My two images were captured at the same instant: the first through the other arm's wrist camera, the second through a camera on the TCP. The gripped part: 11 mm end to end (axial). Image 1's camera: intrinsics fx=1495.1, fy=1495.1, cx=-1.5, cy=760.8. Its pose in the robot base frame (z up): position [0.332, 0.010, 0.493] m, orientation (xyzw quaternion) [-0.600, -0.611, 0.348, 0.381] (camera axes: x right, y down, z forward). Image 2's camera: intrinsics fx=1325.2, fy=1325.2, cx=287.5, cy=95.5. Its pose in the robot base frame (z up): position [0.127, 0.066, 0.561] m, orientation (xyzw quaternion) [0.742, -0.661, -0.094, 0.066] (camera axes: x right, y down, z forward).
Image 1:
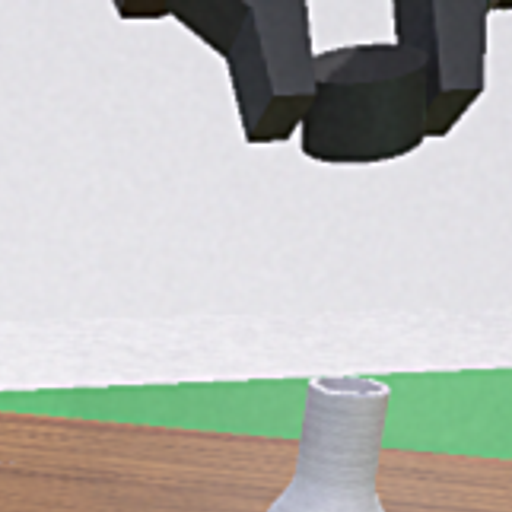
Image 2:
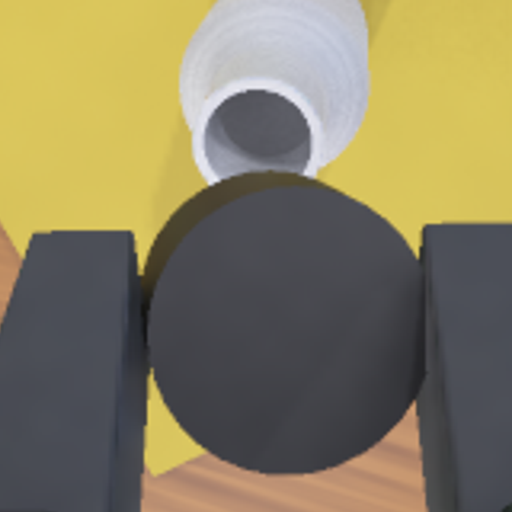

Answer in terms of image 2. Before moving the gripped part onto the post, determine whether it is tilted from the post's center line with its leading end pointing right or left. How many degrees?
Left, 9°
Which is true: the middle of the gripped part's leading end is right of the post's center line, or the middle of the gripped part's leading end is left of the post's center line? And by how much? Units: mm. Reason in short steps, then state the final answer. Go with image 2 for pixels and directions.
Leading end at (267, 297), post at (257, 142)
Gap along the axis ≈ 35.7 mm
Pushed straight on, it lands at (292, 161)
Its miss has a component of 37.6 px right
Scale that way ≈ 10.35 px/mm
Offset = 37.6 / 10.35 = 3.6 mm
Answer: Right, 3.6 mm
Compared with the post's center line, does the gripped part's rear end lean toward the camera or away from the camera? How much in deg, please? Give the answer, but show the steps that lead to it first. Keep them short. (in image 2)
Leading end at (267, 297)
10 mm back along its center line: (290, 327)
If it were straight, that would be at (256, 356)
The difference has a component of 33.6 px toward the camera
At about 14.78 px/mm, that's 33.6 / 14.78 = 2.3 mm
Its rear end leans asin(2.3 / 10) = 13° that way, so its leading end points away from the camera
Answer: Toward, 13°
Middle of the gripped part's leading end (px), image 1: (361, 142)
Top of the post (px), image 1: (349, 385)
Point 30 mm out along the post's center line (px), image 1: (380, 185)
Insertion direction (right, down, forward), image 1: [-0.05, 0.88, 0.47]
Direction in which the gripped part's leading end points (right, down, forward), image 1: [0.14, 0.76, 0.64]
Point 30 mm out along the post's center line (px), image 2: (227, 246)
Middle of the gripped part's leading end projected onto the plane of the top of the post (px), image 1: (325, 382)
